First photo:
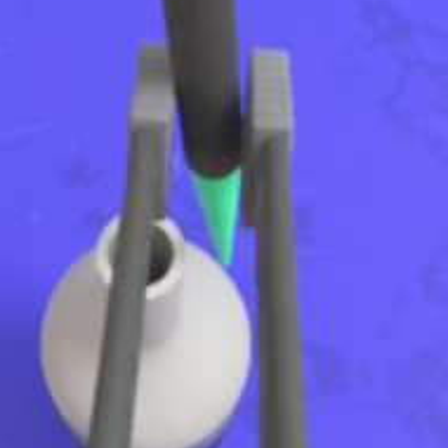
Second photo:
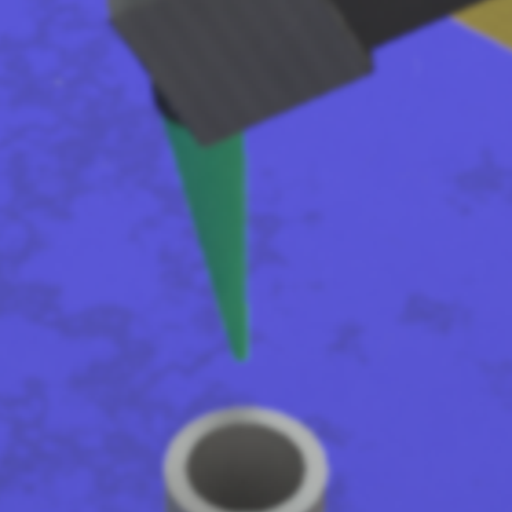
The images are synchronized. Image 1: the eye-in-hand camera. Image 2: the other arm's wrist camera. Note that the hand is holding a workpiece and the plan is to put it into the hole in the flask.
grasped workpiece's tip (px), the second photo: (240, 355)
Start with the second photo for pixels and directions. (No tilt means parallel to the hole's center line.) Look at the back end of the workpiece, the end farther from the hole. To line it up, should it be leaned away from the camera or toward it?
Away
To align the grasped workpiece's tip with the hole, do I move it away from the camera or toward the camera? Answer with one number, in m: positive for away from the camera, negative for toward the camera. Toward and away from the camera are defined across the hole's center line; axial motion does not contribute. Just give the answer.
-0.0150
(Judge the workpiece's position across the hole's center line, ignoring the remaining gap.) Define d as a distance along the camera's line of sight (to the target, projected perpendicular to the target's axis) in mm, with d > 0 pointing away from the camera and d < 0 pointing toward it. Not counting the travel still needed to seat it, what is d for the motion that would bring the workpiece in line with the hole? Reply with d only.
-15.0
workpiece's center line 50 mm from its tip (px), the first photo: (209, 114)
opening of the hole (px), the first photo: (141, 253)
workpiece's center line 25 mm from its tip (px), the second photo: (215, 193)
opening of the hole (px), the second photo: (245, 467)
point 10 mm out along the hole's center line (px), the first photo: (140, 236)
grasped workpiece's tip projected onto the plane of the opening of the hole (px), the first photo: (224, 261)
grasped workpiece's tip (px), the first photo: (224, 261)
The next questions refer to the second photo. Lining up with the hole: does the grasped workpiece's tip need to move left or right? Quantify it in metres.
right, 0.0008 m
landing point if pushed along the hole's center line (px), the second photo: (240, 357)
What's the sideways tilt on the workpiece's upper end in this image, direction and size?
Left, 6°
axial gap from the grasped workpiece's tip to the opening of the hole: 0.0003 m
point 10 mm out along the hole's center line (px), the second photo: (247, 396)
